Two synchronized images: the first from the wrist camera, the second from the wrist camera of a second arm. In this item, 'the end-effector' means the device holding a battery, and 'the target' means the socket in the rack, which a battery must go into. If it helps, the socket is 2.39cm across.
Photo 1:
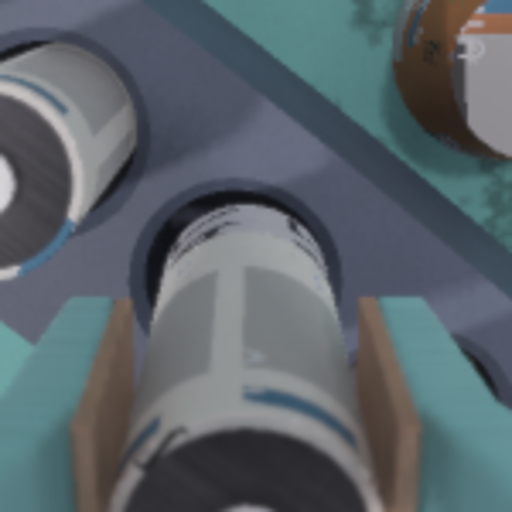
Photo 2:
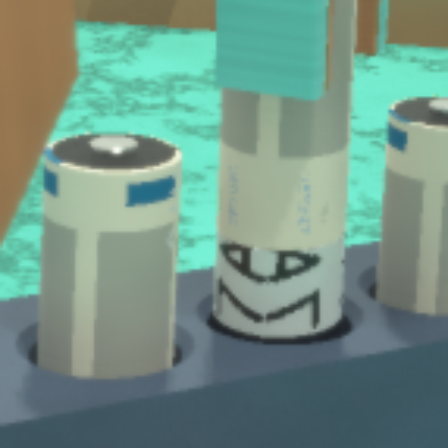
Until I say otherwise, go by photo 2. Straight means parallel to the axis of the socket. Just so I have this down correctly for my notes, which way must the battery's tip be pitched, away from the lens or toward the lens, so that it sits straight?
Toward
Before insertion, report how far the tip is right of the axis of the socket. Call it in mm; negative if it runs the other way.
0
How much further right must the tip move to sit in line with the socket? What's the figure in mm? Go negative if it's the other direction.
0
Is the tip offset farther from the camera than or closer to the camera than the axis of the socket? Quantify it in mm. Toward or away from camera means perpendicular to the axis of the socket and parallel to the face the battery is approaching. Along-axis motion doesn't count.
Closer, 1 mm
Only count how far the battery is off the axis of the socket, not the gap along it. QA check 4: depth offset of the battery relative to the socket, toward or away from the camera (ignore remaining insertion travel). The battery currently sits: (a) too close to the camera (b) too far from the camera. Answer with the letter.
a
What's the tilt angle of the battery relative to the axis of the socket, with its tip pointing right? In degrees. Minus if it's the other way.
1
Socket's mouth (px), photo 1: (235, 283)
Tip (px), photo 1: (245, 284)
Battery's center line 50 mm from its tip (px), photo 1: (245, 438)
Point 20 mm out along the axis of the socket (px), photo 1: (228, 331)
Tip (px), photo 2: (277, 312)
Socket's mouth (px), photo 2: (280, 312)
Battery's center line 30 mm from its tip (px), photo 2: (285, 138)
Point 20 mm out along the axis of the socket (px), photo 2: (286, 196)
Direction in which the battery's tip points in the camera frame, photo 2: [-0.06, 0.98, 0.21]
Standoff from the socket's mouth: 0 mm
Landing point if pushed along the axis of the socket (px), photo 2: (277, 315)
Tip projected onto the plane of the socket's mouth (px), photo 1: (245, 283)
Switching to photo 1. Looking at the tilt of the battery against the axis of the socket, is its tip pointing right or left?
Left
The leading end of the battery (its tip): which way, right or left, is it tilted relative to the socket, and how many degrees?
Left, 2°
